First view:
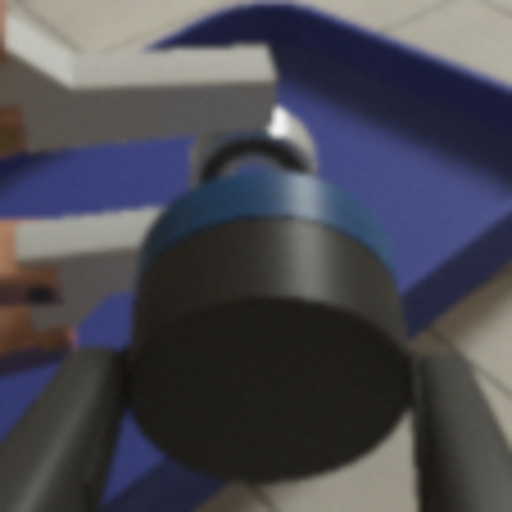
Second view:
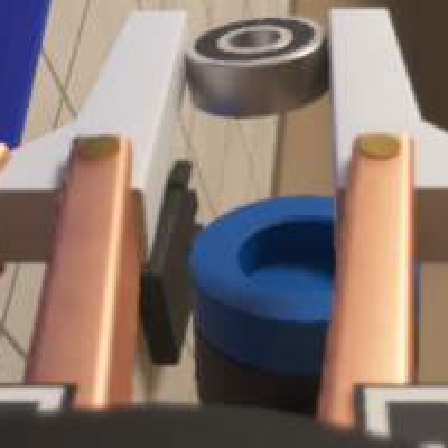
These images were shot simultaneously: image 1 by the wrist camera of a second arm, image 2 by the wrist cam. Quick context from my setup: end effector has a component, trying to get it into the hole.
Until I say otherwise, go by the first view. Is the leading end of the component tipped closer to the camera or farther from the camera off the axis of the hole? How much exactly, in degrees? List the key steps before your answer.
Leading end at [253, 185]
10 mm back along its center line: [252, 153]
If it were straight, that would be at [252, 149]
The difference has a component of 4.2 px farther from the camera
At about 4.83 px/mm, that's 4.2 / 4.83 = 0.9 mm
Its tail end leans asin(0.9 / 10) = 5° that way, so its leading end points closer to the camera
Answer: closer, 5°
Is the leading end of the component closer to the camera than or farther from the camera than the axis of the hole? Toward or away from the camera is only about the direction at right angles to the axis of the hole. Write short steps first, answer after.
The first view: leading end at [253, 185], hole at [265, 274]
The second view: leading end at [260, 88], hole at [304, 251]
Let g be the gap along the axis, d the offset away from the first view's camera, and s the offset to the right in the first view
s ≈ -1.4 mm
In the first view it looks 14.5 mm out along the axis: 0.68 g - 0.74 d = 14.5
In the second view it looks -6.3 mm across the axis (right is positive): -1.0 d + 0.01 s = -6.3
Solving: g = 28.2 mm, d = 6.3 mm
Answer: farther
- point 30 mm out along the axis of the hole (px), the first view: [261, 147]
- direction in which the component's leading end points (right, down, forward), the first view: [0.05, 0.67, -0.74]
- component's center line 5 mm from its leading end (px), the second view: [256, 56]
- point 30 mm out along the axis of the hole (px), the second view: [302, 73]
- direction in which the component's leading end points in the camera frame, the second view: [0.10, 0.95, 0.28]
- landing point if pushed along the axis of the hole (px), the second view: [264, 256]
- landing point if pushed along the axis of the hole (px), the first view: [257, 306]
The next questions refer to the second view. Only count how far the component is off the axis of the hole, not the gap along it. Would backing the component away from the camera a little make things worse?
No
